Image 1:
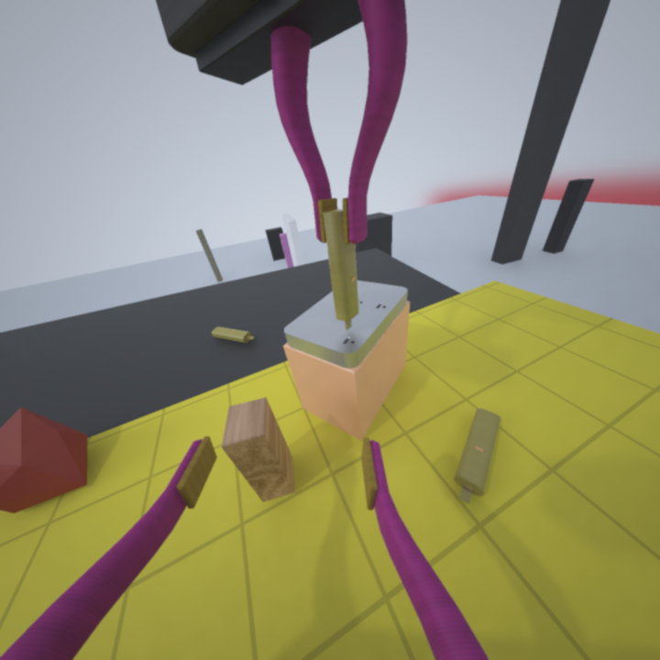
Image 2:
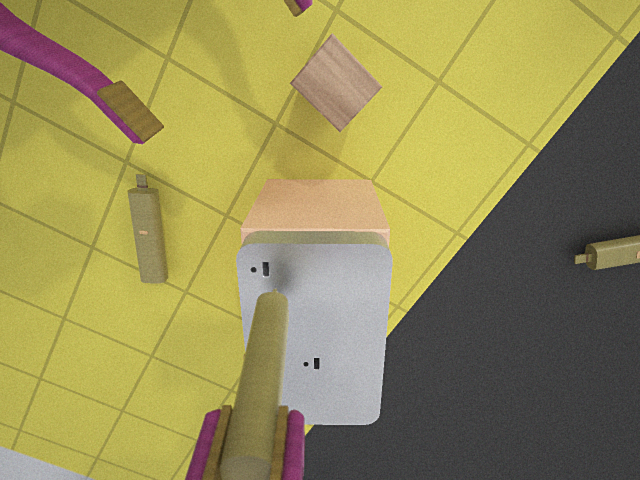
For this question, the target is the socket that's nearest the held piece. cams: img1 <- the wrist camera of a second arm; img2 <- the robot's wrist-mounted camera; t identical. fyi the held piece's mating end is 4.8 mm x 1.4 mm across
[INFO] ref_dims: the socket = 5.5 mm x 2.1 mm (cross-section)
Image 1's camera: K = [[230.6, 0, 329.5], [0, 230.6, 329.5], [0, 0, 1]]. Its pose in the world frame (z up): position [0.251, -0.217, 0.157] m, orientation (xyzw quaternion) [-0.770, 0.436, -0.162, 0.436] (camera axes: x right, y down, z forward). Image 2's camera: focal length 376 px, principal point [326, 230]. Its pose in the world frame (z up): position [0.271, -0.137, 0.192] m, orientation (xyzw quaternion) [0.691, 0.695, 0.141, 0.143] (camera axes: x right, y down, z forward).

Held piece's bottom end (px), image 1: [348, 327]
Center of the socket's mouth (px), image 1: [346, 340]
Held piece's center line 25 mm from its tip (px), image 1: [345, 286]
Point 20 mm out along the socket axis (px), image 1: [342, 309]
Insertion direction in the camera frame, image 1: [0.13, 0.81, 0.57]
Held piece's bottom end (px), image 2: [275, 294]
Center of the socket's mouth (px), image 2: [265, 269]
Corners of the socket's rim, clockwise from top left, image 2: [262, 262], [268, 262], [269, 276], [263, 276]
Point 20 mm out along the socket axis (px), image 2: [255, 303]
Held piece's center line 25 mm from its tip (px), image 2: [267, 347]
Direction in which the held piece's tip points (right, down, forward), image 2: [-0.03, -0.45, 0.89]
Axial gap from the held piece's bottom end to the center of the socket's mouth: 2 mm
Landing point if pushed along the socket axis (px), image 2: [276, 290]
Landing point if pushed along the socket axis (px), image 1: [349, 331]
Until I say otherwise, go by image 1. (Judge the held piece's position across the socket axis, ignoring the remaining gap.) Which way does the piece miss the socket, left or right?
right
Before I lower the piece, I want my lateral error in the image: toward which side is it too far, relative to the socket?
The right.
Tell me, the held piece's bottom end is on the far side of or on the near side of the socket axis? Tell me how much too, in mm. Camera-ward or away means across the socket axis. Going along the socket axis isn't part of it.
9 mm to the far side
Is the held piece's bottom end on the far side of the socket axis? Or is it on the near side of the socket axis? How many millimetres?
9 mm to the far side
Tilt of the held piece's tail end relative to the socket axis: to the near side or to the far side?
Far side
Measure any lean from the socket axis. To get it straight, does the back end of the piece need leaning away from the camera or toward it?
Toward the camera
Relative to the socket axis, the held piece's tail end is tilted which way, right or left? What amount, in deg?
1° right
